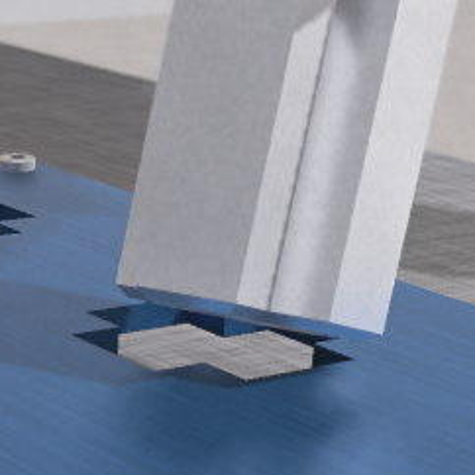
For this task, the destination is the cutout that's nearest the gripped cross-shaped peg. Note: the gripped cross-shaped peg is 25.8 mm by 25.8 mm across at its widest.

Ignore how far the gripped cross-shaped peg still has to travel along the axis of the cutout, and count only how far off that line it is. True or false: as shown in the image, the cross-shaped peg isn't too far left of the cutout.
True
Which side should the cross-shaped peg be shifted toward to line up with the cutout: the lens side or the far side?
the far side
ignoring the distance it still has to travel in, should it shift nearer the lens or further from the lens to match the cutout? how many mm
further from the lens, 10 mm
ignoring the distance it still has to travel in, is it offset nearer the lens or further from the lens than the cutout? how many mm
nearer the lens, 10 mm
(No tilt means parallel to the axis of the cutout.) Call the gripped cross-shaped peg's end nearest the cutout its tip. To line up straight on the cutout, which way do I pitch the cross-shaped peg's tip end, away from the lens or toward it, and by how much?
Away from the lens, 16.6°
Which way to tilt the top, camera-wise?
Toward the camera.
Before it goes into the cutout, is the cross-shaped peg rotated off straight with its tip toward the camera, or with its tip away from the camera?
It's rotated with its tip toward the camera.
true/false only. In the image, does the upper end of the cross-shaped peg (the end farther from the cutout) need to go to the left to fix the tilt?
true
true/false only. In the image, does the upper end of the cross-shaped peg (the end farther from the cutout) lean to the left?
false
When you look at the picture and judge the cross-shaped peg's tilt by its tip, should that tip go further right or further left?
The tip should go further right.
